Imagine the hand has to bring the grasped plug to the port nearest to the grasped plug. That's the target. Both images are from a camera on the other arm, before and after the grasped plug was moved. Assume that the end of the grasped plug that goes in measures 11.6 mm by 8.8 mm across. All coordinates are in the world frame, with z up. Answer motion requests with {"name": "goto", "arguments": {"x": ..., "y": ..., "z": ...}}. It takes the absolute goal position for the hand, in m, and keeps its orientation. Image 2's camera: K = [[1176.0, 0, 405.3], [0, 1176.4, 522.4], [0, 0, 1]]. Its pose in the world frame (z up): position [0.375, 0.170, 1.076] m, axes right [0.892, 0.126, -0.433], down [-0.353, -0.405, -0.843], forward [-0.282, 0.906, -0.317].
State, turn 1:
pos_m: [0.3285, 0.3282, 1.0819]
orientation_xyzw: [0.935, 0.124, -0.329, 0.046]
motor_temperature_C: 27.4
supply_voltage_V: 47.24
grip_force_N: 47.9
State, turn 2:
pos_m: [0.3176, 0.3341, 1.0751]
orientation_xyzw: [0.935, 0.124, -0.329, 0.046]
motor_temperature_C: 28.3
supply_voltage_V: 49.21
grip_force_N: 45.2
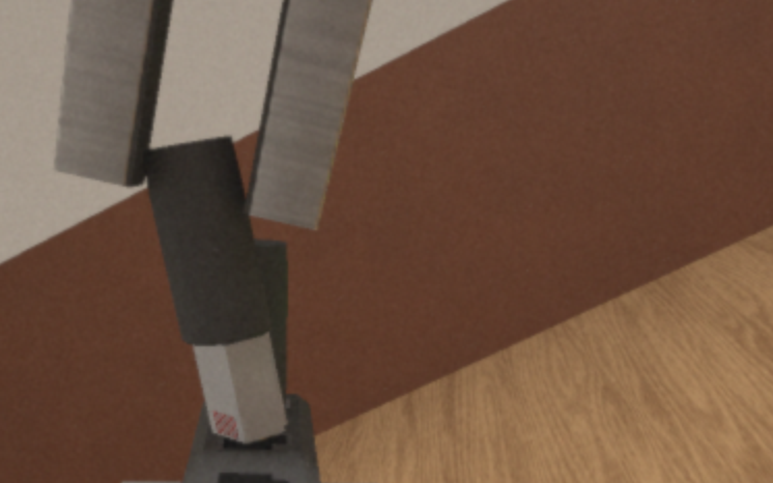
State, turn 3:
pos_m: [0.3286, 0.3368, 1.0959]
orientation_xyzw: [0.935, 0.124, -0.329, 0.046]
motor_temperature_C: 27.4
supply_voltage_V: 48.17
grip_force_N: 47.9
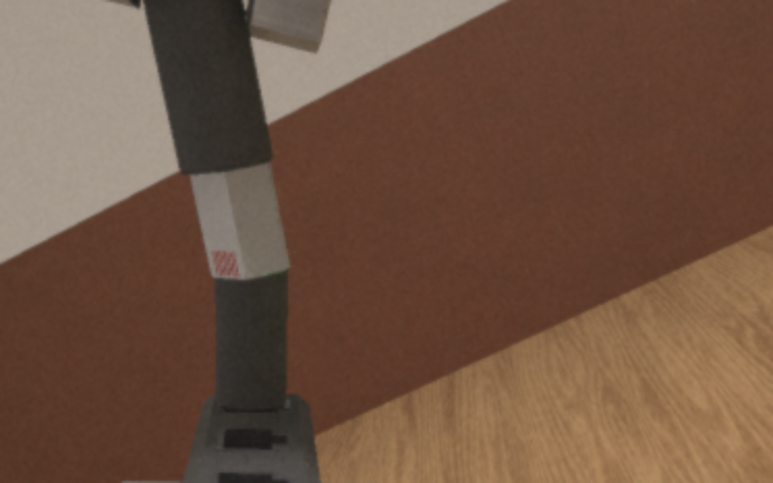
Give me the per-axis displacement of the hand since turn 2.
[0.0110, 0.0027, 0.0208]
